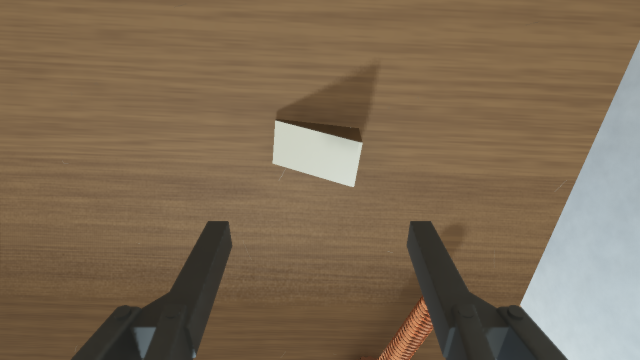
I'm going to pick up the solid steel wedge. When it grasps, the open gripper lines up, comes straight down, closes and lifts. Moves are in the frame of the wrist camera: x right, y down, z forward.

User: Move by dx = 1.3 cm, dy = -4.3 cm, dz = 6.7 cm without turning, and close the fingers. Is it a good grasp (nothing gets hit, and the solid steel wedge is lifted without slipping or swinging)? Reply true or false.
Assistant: false

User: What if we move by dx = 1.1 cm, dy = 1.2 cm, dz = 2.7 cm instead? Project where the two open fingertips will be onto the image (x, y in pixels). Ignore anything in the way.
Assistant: (265, 249) and (417, 249)

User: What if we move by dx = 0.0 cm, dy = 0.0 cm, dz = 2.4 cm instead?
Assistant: (242, 226) and (396, 226)
